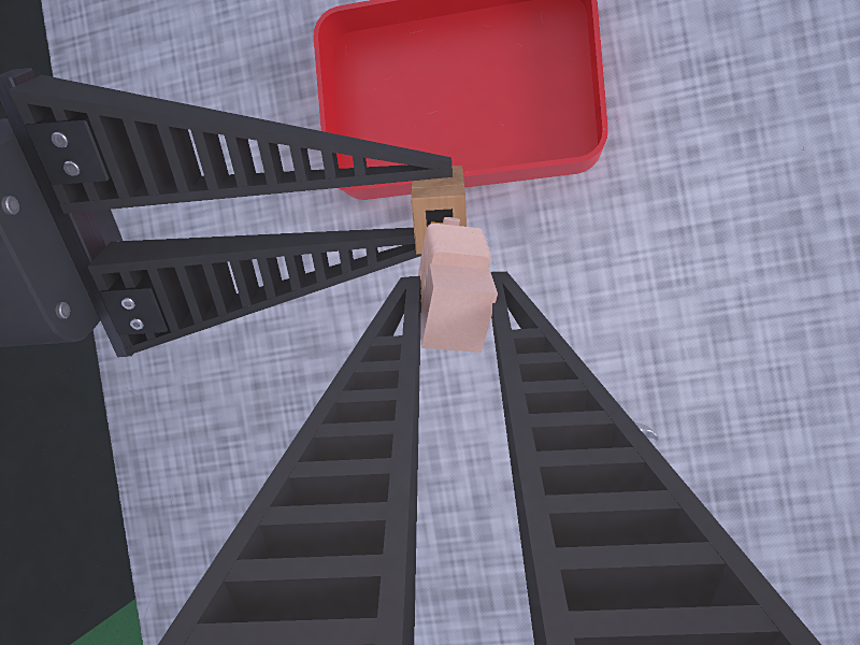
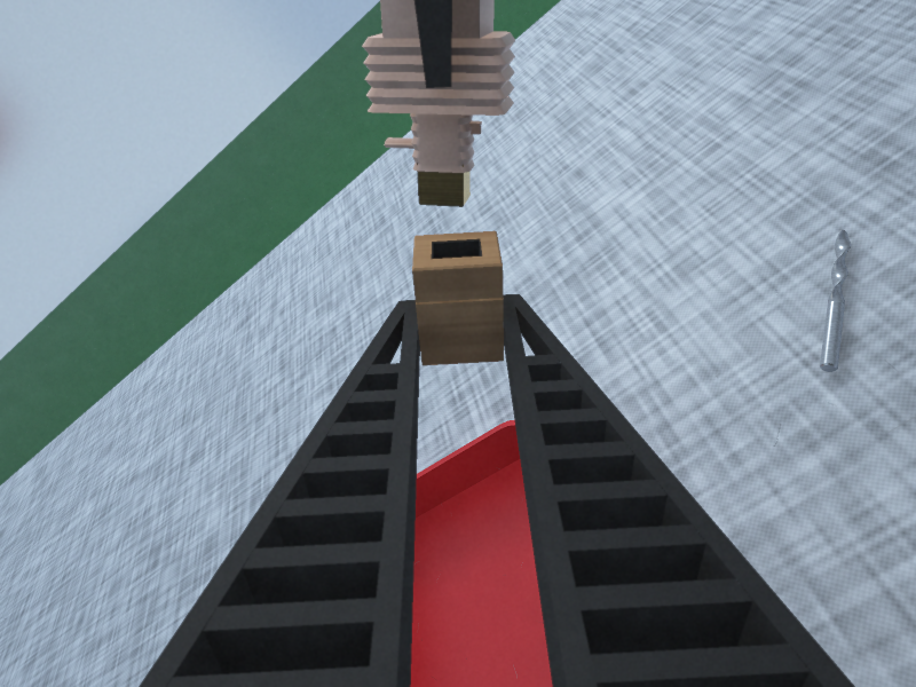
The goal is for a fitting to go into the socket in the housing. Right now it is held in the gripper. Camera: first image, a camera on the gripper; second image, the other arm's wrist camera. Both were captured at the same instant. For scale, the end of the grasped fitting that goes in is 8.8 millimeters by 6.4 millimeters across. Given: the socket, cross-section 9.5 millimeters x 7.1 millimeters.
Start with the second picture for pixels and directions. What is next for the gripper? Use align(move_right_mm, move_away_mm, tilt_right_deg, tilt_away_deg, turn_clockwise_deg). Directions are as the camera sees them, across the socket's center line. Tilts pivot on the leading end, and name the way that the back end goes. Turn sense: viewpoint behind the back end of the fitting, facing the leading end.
align(1.7, 0.0, -2, -5, -13)
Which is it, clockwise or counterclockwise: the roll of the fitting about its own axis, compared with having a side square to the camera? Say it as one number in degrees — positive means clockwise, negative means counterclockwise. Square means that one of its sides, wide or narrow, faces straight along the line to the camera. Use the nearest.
14
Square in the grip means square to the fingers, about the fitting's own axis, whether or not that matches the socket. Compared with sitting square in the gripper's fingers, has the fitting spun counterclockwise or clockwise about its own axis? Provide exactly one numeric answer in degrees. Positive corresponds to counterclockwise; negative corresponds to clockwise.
-14
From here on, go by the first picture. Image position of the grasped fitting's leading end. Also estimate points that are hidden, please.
[439, 237]
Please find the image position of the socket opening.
[440, 226]
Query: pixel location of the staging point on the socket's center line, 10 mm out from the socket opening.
[440, 242]
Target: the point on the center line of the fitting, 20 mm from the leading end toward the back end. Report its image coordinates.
[448, 275]
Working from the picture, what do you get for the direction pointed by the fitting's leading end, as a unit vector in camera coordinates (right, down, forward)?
[-0.09, -0.59, 0.80]
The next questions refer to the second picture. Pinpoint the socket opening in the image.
[456, 248]
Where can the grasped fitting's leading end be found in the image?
[444, 201]
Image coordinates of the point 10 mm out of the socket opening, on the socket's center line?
[453, 202]
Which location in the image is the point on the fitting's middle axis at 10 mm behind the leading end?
[443, 148]
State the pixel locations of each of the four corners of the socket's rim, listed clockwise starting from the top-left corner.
[433, 242], [478, 239], [480, 255], [432, 258]
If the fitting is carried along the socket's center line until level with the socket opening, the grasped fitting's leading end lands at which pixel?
[448, 249]
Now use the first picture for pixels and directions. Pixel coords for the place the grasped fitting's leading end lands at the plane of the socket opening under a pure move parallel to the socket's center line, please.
[439, 220]
